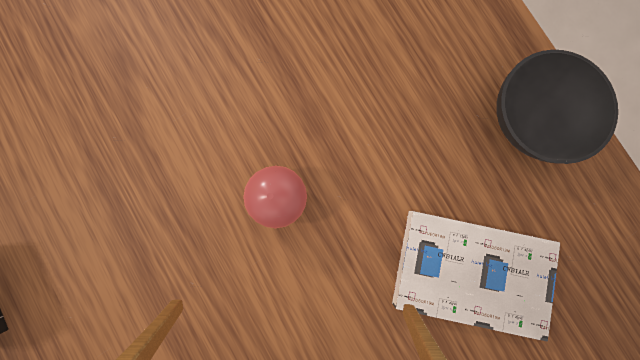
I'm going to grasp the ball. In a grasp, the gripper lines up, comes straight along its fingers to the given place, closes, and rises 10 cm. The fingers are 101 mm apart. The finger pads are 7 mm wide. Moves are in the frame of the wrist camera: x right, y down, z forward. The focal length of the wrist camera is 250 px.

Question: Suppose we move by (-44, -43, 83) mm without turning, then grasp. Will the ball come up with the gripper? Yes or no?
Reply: Yes

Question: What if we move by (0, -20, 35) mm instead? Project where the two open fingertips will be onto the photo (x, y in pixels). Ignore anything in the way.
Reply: (215, 242) and (384, 245)

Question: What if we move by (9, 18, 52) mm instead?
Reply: (238, 292) and (390, 295)

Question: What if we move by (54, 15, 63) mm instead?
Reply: (307, 281) and (449, 284)

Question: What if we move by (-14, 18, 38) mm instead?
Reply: (194, 302) and (359, 306)

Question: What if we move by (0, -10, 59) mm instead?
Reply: (229, 247) and (375, 251)

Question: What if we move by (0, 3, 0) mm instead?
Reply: (182, 311) and (403, 315)

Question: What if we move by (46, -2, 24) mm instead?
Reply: (290, 279) and (471, 283)
